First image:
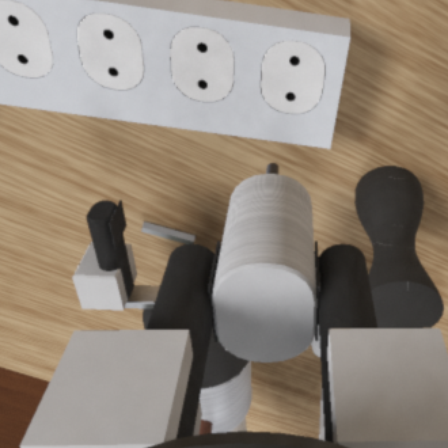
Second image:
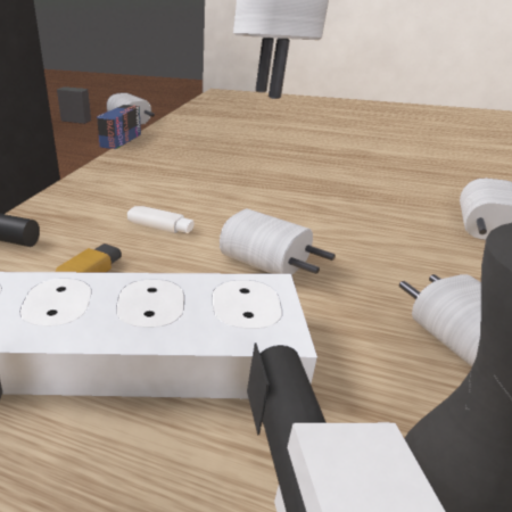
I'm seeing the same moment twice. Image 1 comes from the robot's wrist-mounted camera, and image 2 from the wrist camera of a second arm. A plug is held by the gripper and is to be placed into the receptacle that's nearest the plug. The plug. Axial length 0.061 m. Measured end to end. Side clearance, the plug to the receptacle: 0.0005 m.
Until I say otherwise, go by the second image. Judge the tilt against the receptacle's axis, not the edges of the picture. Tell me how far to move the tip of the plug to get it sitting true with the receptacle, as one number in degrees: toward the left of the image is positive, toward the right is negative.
-3°
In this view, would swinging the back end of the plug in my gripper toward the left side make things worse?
No
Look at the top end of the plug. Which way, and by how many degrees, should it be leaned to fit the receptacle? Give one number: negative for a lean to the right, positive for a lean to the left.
+3°
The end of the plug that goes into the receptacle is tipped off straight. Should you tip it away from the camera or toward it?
away
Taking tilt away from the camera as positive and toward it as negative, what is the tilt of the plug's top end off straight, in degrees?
+7°
